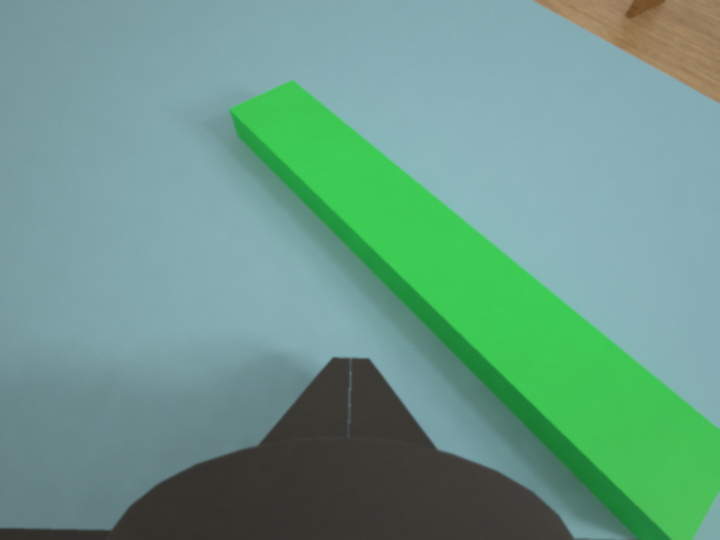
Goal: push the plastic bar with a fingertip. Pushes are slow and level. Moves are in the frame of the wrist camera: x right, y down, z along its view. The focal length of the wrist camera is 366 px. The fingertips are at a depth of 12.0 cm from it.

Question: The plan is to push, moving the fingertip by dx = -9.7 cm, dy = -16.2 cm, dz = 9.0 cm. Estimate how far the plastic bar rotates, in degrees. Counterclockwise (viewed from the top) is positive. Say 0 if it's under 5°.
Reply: 0

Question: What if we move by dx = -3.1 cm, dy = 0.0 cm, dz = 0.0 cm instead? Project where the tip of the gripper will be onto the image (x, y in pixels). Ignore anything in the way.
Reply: (256, 375)
